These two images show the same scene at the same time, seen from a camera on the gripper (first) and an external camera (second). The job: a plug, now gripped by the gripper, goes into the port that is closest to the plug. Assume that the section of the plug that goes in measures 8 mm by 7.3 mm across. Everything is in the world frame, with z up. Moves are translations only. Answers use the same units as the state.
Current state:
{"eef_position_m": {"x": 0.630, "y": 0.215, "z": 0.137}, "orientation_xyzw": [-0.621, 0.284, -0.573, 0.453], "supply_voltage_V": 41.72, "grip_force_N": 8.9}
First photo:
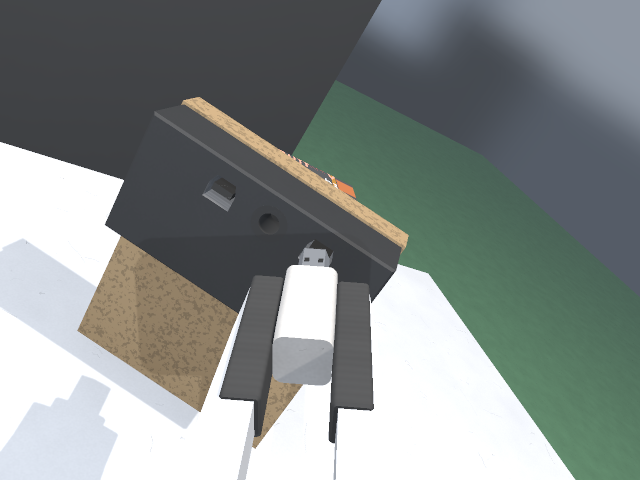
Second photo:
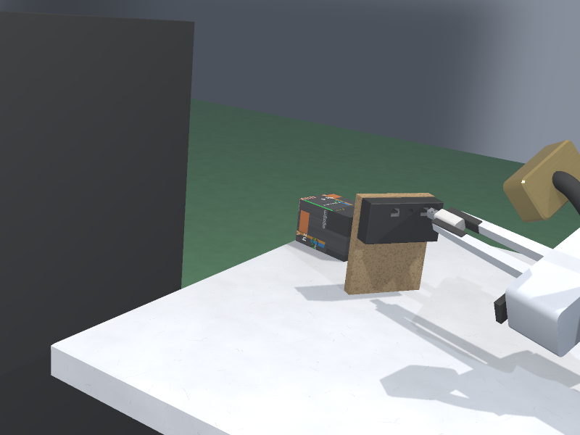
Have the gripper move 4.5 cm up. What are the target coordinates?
{"x": 0.630, "y": 0.215, "z": 0.182}
